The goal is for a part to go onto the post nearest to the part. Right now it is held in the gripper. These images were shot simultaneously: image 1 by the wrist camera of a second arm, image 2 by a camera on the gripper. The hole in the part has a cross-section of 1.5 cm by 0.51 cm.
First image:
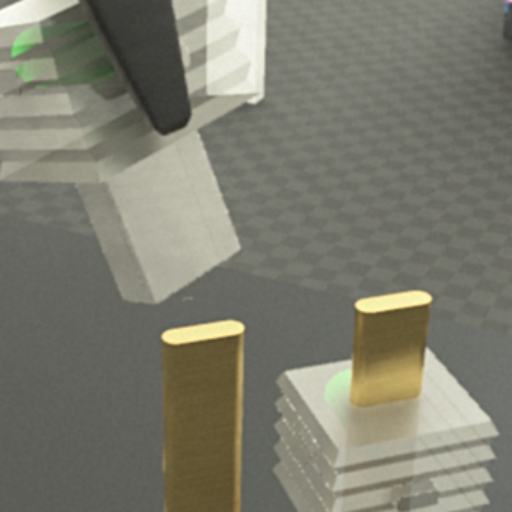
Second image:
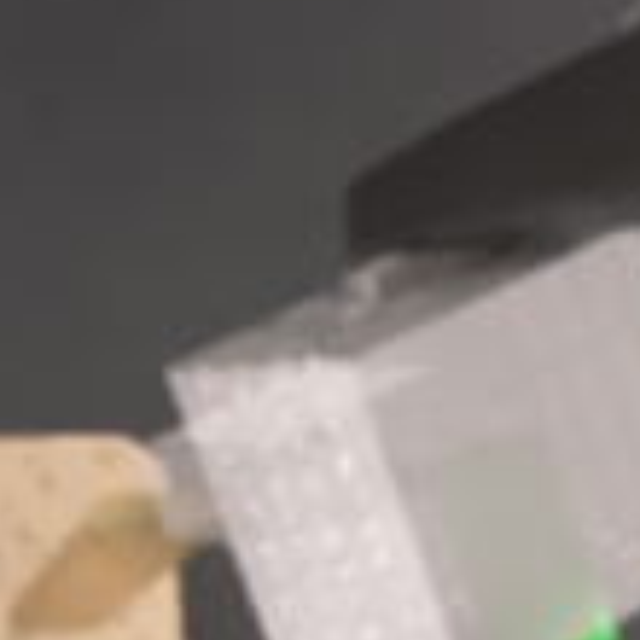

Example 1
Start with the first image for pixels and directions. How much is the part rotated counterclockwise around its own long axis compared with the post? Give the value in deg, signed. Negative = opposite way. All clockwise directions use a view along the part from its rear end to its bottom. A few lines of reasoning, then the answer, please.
Across its bottom, its midline runs from (138, 303) to (225, 248)
Matched to the post, that would run from (128, 299) to (236, 251)
So it's rolled about 23° counterclockwise
Answer: 23
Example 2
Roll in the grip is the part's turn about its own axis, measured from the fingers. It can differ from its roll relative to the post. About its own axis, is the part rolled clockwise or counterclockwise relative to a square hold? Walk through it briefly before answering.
Across its bottom, its midline runs from (138, 303) to (225, 248)
Square in the fingers, that would run from (128, 299) to (236, 251)
So it's rolled about 23° counterclockwise
Answer: counterclockwise
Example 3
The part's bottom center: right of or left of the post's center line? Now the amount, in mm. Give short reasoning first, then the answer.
Bottom at (182, 275), post at (203, 332)
Gap along the axis ≈ 13.5 mm
Pushed straight on, it lands at (183, 344)
Its miss has a component of 20.0 px left
Scale that way ≈ 5.8 px/mm
Offset = 20.0 / 5.8 = 3.4 mm
Answer: 3.4 mm left
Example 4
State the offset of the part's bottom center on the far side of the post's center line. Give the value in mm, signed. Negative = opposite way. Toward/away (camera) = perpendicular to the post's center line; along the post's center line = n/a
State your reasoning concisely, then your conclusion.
The first image: bottom at (182, 275), post at (203, 332)
The second image: bottom at (230, 456), post at (160, 513)
Let g be the gap along the axis, d the offset away from the first image's camera, and s the offset to the right in the first image
s ≈ -3.5 mm
In the first image it looks 9.5 mm out along the axis: 0.86 g + 0.51 d = 9.5
In the second image it looks 8.9 mm out along the axis: 0.29 g - 0.82 d - 0.5 s = 8.9
Solving: g = 13.4 mm, d = -4.0 mm
Answer: -4.0
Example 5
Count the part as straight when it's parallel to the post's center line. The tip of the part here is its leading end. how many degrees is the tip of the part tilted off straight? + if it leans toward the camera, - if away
+8°
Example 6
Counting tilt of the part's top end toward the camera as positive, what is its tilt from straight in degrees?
-8°
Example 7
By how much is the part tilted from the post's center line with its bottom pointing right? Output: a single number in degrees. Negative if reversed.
20
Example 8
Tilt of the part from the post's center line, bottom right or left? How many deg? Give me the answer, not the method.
20° right
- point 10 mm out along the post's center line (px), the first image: (203, 281)
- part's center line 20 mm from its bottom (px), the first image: (140, 165)
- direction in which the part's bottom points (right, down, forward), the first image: [0.31, 0.87, 0.39]
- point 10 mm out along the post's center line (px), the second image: (181, 493)
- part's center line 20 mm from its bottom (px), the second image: (347, 455)
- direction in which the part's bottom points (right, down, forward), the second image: [-0.36, 0.00, 0.93]
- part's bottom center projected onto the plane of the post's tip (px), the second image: (200, 485)
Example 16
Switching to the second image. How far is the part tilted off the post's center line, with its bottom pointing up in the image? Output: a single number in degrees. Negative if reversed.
12
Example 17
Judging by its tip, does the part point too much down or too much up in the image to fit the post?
up
